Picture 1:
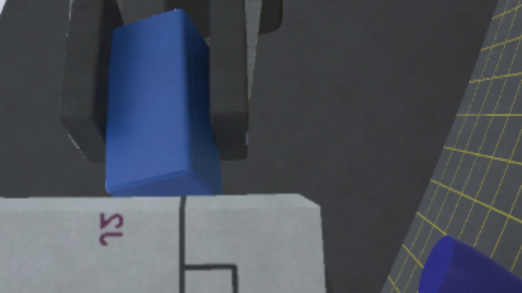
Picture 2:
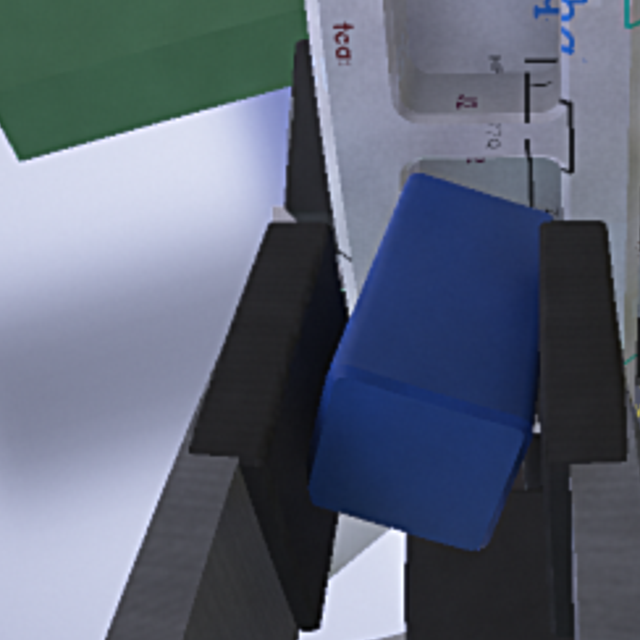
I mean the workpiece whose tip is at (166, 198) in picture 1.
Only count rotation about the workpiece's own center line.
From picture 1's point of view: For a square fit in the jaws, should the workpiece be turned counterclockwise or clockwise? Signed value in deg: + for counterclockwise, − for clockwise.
-19
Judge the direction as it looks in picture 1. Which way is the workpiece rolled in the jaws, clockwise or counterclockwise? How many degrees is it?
19° counterclockwise
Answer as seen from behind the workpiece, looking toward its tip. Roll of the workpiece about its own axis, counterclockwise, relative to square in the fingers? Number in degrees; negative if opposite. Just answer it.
-19
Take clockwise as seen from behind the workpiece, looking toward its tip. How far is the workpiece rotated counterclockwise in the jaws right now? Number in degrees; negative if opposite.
-19
